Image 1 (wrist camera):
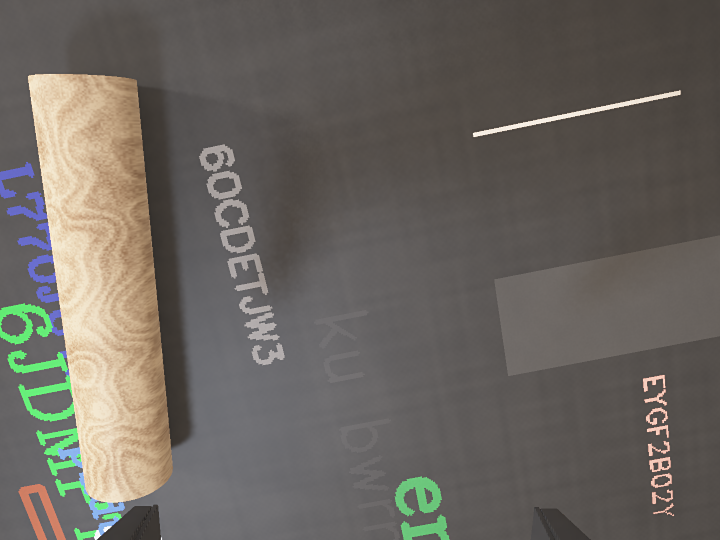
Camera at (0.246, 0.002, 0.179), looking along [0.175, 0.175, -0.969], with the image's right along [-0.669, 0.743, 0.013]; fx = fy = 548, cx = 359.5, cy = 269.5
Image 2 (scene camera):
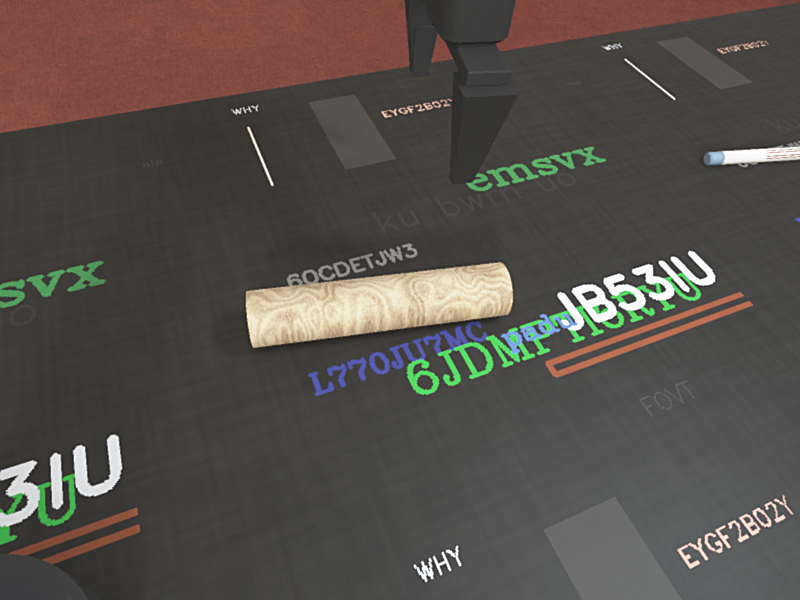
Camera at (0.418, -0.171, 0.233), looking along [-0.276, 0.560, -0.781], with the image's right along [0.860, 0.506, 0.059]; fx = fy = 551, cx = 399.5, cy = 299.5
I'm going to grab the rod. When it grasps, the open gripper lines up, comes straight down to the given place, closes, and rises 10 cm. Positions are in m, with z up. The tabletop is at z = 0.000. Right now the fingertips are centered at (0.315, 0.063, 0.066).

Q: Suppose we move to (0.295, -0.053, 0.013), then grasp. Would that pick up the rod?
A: Yes

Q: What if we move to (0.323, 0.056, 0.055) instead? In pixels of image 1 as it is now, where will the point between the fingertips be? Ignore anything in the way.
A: (308, 498)

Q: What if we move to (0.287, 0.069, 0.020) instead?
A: (422, 375)

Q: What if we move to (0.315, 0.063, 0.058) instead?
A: (347, 502)

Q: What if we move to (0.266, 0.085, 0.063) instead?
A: (554, 434)
